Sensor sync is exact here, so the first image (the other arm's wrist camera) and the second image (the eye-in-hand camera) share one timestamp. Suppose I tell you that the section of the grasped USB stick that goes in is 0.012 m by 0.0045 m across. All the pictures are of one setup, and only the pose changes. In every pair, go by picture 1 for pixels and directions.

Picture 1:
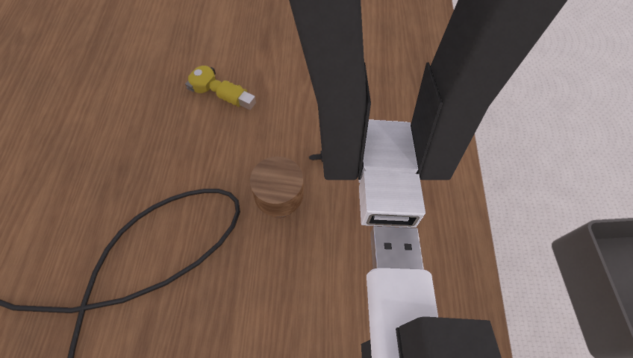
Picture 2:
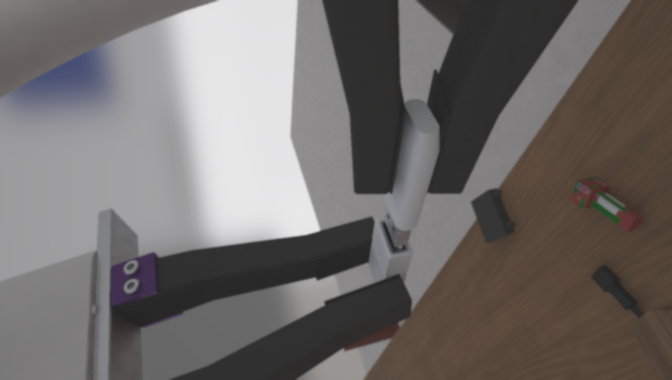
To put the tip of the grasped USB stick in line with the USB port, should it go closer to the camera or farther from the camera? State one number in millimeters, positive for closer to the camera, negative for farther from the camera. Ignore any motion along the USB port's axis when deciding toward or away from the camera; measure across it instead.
0.1

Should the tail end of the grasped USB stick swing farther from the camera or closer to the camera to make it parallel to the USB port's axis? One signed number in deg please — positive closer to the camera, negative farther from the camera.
0
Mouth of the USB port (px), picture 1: [392, 220]
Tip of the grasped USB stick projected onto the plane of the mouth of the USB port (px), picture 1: [392, 220]

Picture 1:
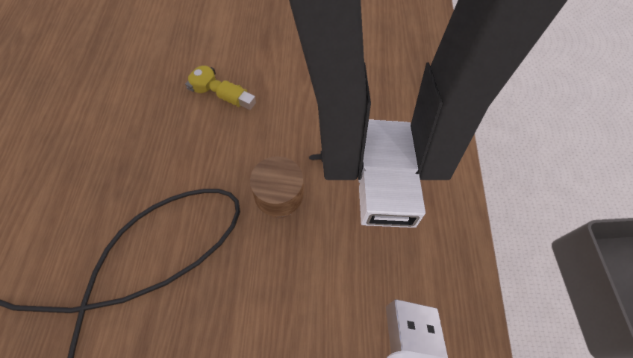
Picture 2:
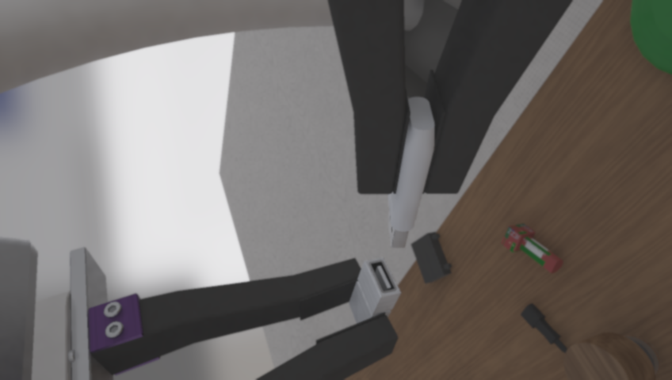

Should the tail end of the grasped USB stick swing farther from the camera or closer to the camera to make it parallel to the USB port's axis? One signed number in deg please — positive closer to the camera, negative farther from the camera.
-10
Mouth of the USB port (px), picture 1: [392, 220]
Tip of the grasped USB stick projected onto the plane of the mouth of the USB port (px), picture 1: [400, 220]

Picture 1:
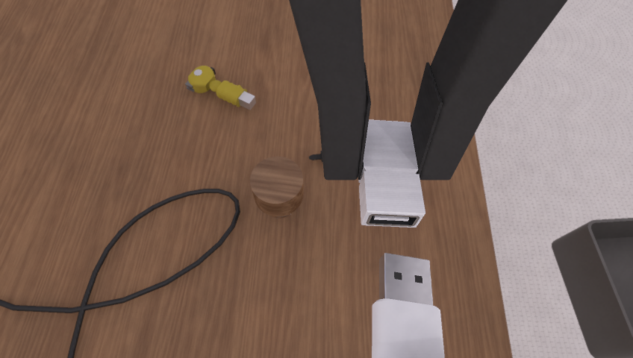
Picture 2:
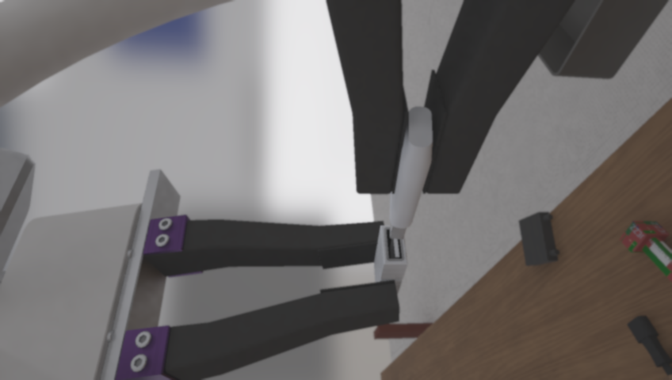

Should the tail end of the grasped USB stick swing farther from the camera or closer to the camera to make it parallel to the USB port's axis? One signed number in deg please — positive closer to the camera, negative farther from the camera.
-3
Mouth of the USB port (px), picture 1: [392, 220]
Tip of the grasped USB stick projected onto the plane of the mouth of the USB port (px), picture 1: [399, 220]

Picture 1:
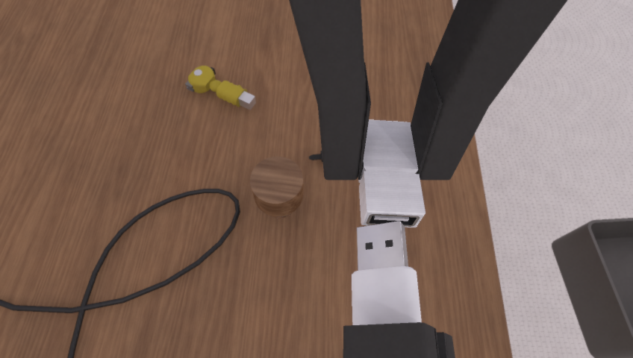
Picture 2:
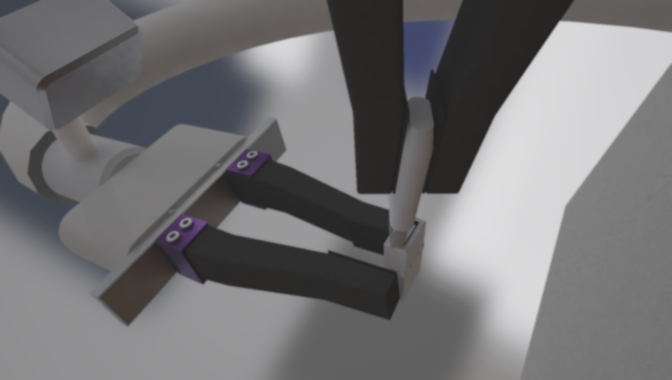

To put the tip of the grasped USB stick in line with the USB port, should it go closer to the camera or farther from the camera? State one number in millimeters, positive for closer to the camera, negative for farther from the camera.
-2.8

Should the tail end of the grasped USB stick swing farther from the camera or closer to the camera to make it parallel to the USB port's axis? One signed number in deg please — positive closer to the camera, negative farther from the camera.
5
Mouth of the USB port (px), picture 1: [392, 220]
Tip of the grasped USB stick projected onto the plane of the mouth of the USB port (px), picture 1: [379, 216]
